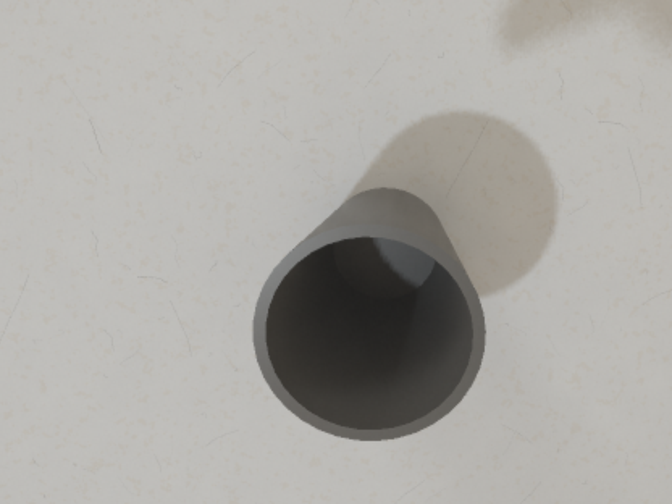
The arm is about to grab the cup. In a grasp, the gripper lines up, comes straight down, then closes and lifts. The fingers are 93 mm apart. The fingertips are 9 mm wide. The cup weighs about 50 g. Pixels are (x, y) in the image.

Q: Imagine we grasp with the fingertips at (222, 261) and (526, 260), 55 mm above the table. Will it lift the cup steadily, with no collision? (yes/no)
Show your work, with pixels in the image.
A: Way in: clear.
The fingers overlap it by 32 mm from their tips.
Width at the pads: 61 mm
Once gripped, the pads press on it about 10° from head-on.
Weight: about 50 g
Center of mass: (379, 283), 12 mm horizontally from the middle of where it's gripped
The pads can hold that.
Answer: yes
